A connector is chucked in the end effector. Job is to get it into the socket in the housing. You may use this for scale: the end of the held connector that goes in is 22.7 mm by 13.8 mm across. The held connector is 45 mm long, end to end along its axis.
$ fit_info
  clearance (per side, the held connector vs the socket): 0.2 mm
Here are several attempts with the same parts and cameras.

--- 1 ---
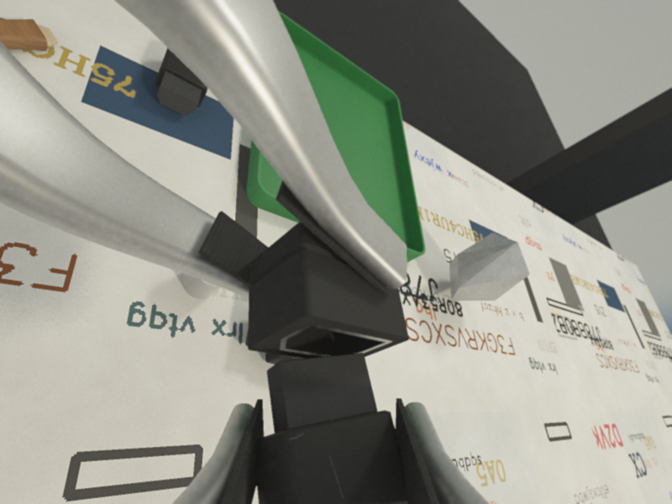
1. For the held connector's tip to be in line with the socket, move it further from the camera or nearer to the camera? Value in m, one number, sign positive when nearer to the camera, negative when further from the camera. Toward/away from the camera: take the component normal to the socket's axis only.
+0.0077
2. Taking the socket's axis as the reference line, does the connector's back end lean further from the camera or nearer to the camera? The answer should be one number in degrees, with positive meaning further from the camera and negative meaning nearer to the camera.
+5
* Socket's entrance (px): (330, 344)
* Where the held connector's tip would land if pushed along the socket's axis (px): (311, 355)

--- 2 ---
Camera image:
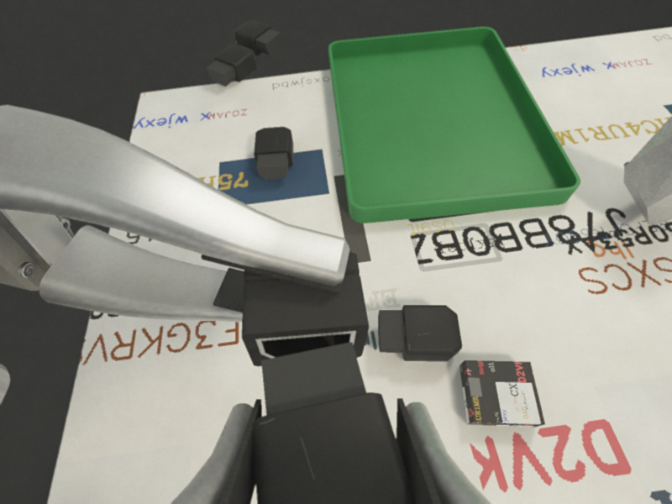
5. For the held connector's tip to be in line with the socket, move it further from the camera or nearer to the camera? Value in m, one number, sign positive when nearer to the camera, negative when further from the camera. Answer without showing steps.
-0.0021
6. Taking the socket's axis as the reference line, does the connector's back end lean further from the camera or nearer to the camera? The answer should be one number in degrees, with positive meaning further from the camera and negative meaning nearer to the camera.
-7
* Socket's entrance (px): (307, 347)
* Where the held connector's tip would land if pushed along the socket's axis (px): (307, 344)
